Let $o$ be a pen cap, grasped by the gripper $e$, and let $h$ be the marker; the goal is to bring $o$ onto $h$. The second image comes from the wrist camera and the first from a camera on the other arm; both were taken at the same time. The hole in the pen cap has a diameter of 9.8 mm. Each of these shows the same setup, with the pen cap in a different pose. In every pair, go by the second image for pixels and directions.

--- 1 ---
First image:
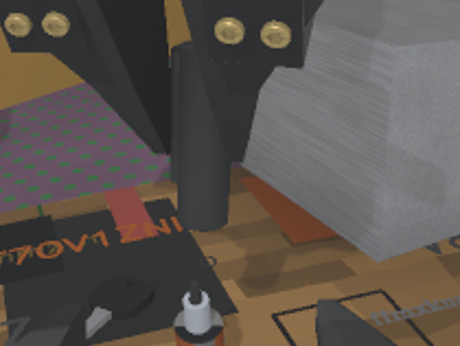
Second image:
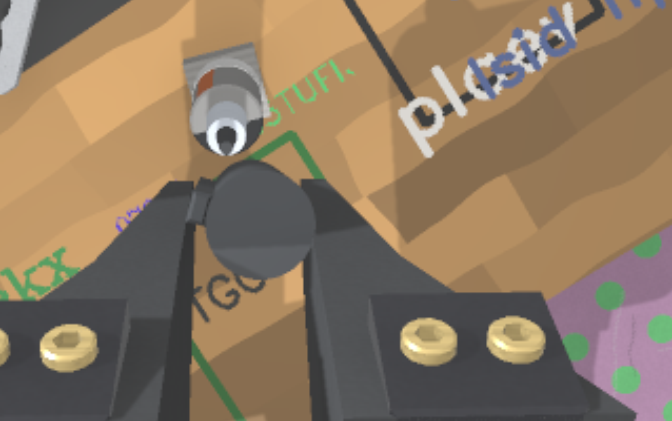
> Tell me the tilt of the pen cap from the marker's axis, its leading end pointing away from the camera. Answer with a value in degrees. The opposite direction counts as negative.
16
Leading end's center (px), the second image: [250, 199]
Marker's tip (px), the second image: [226, 148]
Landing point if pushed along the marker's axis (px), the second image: [248, 150]

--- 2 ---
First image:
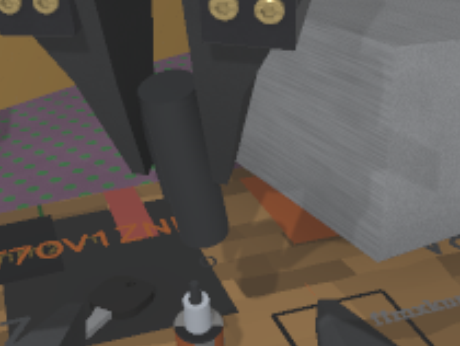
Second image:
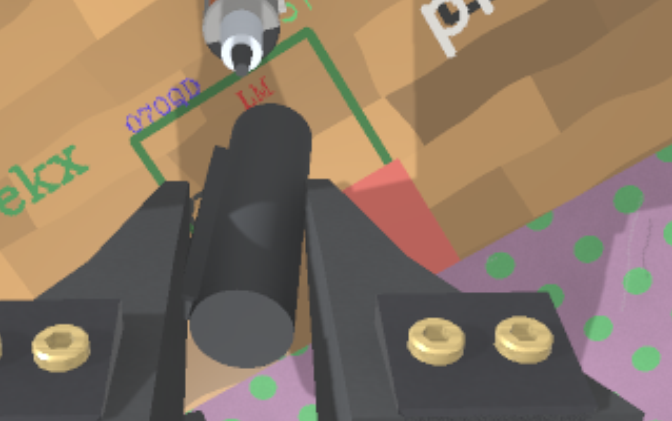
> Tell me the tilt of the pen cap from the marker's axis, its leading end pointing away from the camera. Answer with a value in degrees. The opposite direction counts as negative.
-3
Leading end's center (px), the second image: [271, 137]
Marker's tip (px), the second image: [241, 70]
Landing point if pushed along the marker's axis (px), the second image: [268, 76]

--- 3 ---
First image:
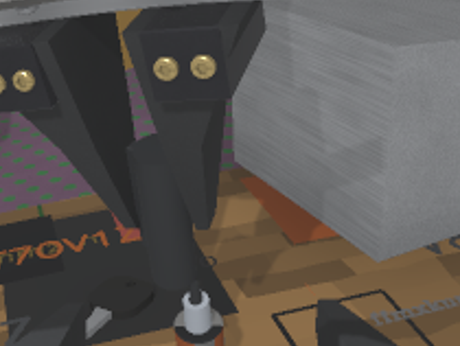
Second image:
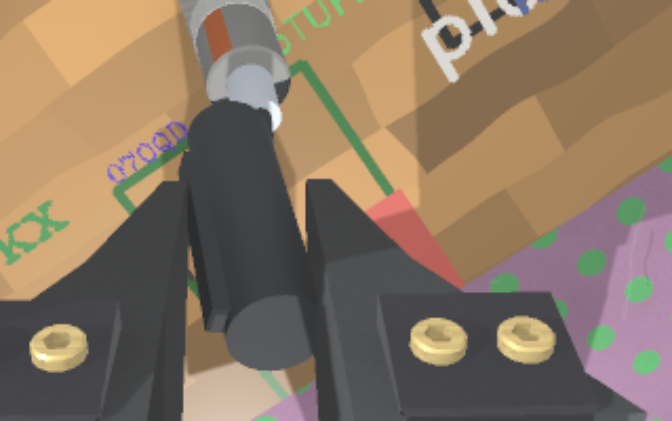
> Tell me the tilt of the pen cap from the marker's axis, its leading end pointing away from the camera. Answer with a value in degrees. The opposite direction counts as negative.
0
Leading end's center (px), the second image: [227, 135]
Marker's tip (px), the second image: [266, 142]
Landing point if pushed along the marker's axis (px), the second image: [227, 134]

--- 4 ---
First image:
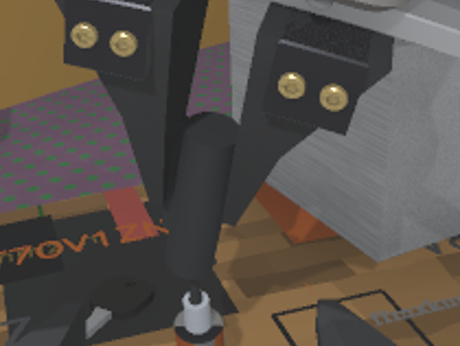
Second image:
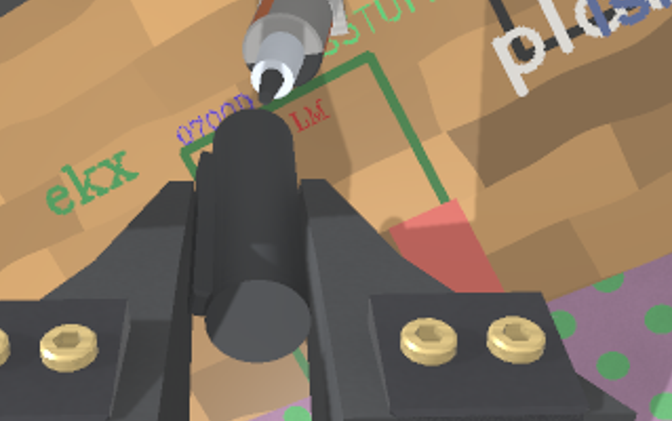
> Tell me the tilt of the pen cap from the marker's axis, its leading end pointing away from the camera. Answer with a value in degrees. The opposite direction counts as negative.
4
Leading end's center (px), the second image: [253, 143]
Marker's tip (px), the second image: [265, 98]
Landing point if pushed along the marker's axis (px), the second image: [265, 110]

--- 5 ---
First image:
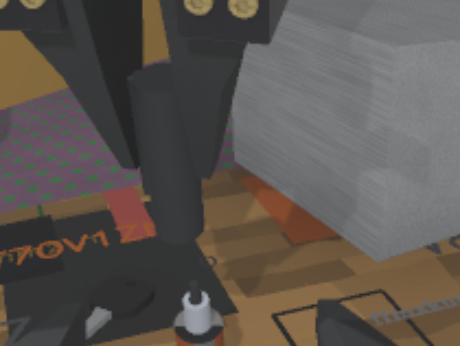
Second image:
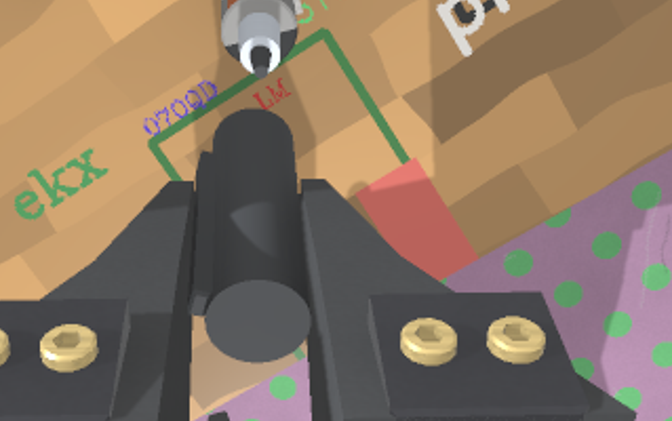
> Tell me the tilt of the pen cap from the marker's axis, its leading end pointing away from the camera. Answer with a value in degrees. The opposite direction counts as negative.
0
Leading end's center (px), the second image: [253, 143]
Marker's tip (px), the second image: [261, 72]
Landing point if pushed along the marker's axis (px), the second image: [251, 80]
